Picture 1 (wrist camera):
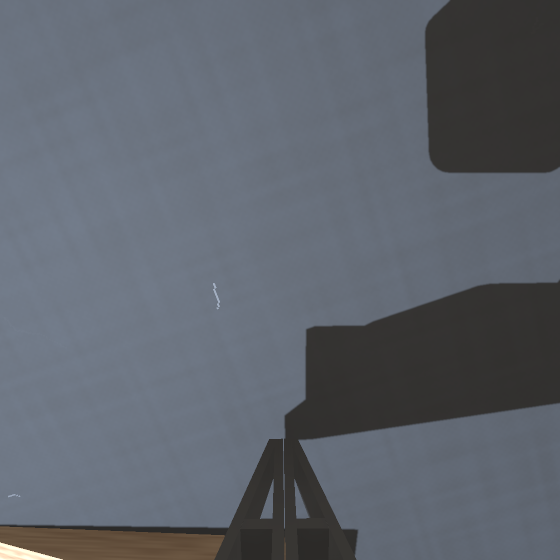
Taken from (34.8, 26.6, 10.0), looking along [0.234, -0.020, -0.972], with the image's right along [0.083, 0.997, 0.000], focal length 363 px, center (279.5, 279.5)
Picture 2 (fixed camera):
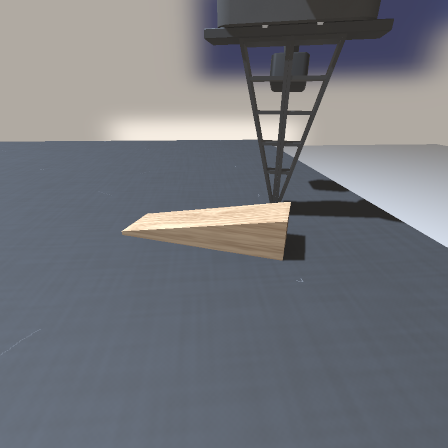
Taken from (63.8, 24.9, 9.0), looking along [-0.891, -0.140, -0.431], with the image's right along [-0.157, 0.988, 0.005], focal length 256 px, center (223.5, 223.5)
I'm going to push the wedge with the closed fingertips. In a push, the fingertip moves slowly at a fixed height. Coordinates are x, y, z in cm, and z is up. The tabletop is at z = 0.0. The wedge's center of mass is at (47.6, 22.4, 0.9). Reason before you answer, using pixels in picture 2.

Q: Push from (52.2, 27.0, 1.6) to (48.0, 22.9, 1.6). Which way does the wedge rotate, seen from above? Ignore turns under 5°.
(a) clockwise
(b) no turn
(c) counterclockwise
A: Center of mass: (224, 227)
Path: (298, 259) to (230, 220)
The line of the push goes through the center of mass.
The fingertip meets that side 52° from head-on, so it slides along it, and the force ends up right of the center of mass.
That turns it counterclockwise.
Answer: c
